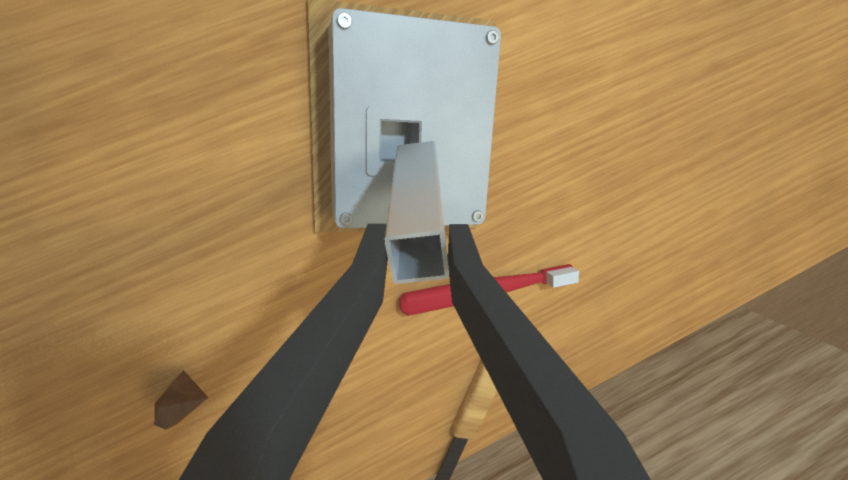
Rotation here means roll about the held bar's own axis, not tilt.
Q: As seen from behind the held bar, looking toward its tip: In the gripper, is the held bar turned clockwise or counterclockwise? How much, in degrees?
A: counterclockwise, 7.8°
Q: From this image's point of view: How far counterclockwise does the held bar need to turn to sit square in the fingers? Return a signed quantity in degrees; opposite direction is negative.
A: -7.8
